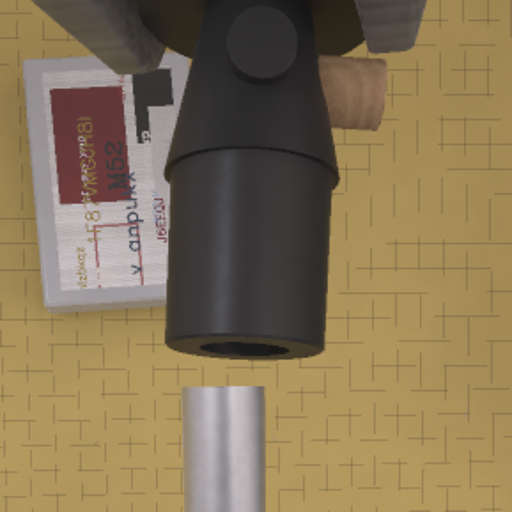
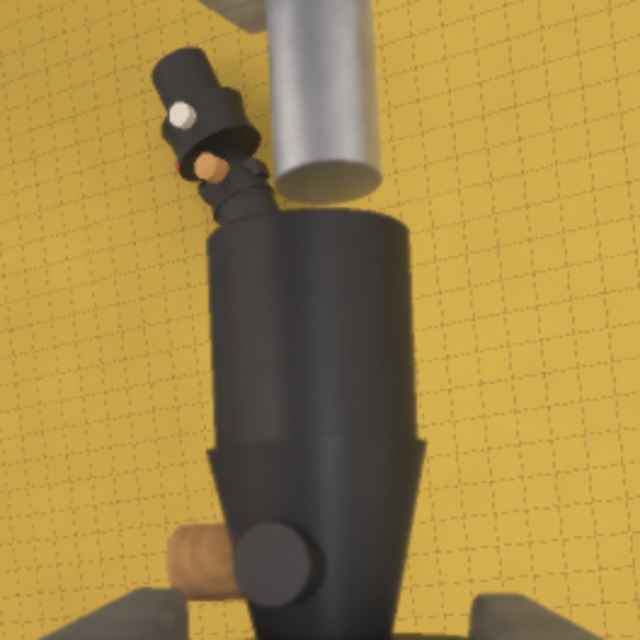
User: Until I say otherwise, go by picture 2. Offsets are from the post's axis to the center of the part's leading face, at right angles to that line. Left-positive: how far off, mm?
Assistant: 2.0 mm

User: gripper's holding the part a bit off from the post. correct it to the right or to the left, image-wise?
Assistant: to the right

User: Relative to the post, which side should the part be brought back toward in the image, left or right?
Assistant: Right

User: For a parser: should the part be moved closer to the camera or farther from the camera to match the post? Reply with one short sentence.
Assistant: It should be moved closer to the camera.

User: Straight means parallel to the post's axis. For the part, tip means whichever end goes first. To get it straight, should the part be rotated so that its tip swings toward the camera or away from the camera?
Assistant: Away from the camera

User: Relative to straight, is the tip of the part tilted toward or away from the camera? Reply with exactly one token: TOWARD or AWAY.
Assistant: TOWARD

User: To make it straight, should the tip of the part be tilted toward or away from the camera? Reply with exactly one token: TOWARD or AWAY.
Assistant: AWAY
